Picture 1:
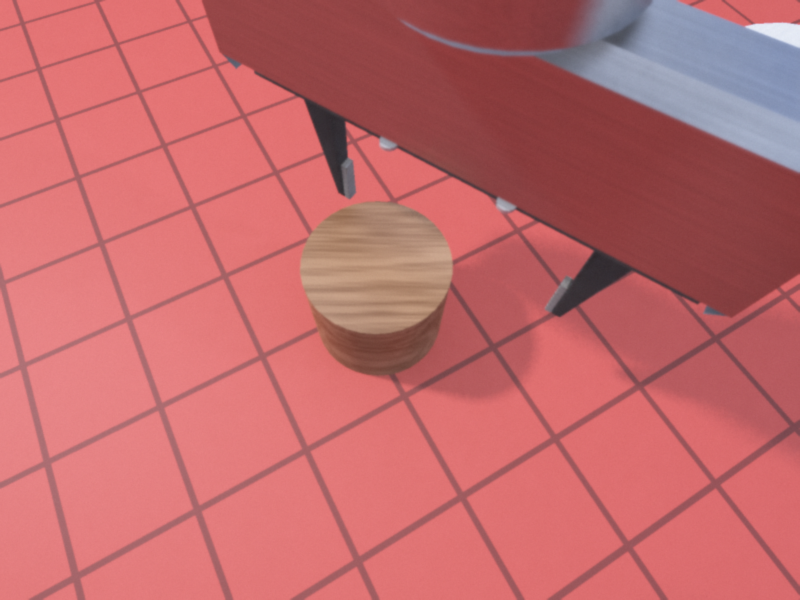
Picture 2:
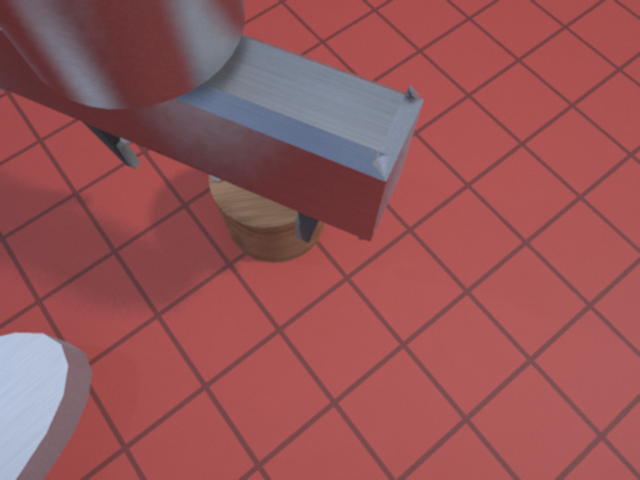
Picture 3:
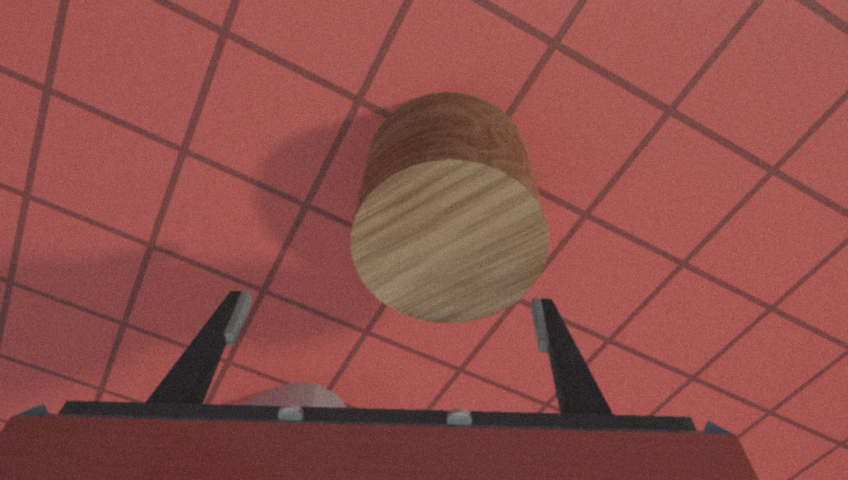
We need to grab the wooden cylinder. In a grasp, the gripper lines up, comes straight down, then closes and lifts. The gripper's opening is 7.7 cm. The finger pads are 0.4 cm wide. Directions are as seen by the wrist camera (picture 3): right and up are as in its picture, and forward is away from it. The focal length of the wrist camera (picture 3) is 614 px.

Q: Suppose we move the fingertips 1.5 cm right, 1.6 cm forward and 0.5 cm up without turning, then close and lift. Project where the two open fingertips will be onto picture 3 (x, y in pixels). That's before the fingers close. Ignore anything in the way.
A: (316, 276) and (572, 282)

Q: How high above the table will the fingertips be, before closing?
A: 2.5 cm

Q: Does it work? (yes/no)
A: no

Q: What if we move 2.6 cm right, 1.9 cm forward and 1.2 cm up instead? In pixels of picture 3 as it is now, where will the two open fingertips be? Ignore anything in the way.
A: (354, 251) and (606, 257)

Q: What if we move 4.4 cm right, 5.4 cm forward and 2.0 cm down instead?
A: (415, 337) and (627, 343)
